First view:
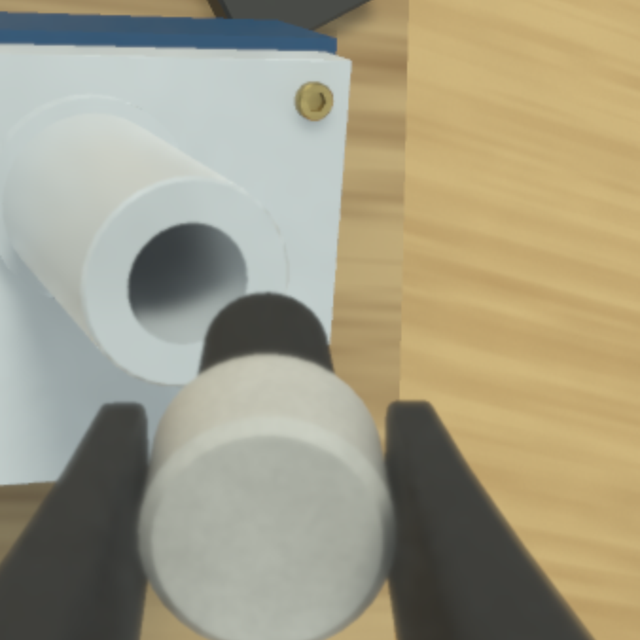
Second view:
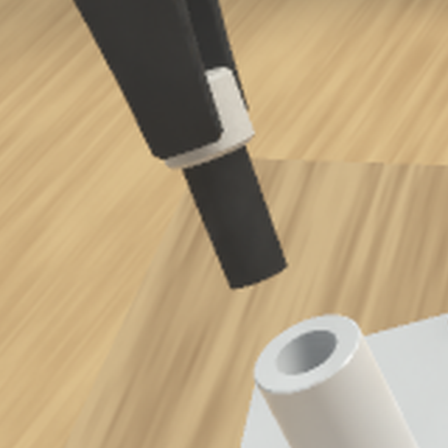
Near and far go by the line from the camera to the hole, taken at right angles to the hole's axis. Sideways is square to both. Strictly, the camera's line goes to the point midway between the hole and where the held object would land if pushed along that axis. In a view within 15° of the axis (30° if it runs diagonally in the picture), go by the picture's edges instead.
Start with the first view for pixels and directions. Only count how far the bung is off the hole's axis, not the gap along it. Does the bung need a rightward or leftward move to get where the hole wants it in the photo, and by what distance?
Leftward, 1 mm
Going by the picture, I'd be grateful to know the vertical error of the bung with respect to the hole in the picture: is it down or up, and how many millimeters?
Down, 1 mm
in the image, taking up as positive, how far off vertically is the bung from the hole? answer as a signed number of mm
-1 mm
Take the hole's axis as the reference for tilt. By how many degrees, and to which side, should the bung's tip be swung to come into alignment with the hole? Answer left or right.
20 degrees, left
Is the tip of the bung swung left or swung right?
It's swung right.
